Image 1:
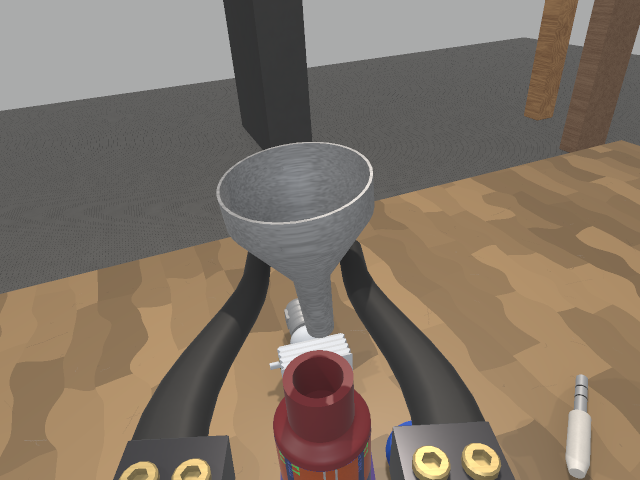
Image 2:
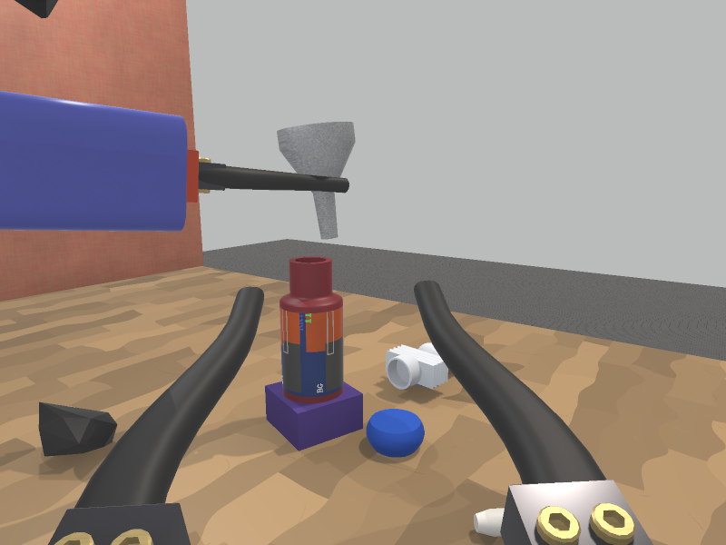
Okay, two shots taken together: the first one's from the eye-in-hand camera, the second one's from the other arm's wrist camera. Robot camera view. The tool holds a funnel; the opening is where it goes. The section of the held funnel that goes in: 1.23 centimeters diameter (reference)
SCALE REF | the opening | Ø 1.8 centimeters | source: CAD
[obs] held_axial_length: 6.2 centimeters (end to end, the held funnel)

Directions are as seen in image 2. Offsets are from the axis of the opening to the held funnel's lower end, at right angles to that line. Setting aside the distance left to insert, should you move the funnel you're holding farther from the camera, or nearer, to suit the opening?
Nearer
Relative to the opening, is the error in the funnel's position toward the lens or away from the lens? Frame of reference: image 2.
Away from the lens
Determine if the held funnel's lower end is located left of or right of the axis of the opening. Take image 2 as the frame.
Right
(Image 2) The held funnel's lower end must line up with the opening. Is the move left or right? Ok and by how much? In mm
Left, 11 mm
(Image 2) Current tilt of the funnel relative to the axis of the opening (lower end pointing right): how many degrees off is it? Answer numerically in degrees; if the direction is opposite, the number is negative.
6.7
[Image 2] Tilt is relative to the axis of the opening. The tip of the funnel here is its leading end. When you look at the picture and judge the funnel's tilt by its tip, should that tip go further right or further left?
The tip should go further left.
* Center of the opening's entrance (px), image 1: [318, 376]
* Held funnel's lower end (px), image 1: [320, 327]
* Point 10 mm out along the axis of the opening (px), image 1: [316, 356]
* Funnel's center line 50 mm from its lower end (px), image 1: [300, 212]
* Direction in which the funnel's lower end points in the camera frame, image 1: [0.11, 0.78, 0.61]
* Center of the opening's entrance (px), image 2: [310, 259]
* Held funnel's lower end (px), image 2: [329, 237]
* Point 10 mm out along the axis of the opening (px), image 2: [310, 242]
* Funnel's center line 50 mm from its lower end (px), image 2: [318, 149]
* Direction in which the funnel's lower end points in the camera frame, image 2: [0.12, 0.97, 0.21]
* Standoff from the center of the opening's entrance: 12 mm
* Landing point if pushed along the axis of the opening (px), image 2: [329, 258]
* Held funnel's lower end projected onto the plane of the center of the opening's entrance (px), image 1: [322, 351]
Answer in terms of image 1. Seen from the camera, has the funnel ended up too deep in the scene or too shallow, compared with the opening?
Too deep
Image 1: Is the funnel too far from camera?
Yes
